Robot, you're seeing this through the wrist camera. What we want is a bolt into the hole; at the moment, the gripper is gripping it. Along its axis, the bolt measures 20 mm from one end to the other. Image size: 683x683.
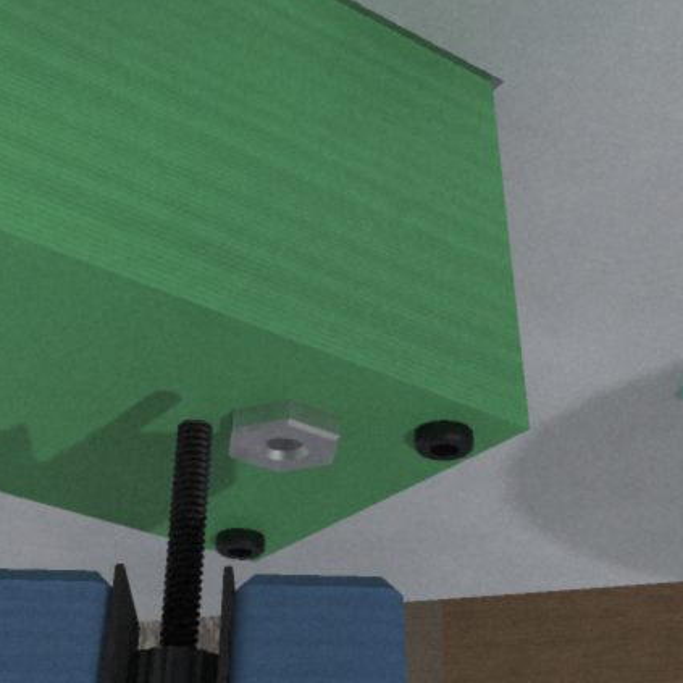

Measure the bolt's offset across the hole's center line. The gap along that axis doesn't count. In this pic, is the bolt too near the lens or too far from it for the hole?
Too near
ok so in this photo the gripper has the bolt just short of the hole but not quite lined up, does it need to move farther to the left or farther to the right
farther to the right
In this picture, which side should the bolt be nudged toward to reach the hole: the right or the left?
It should be nudged toward the right.
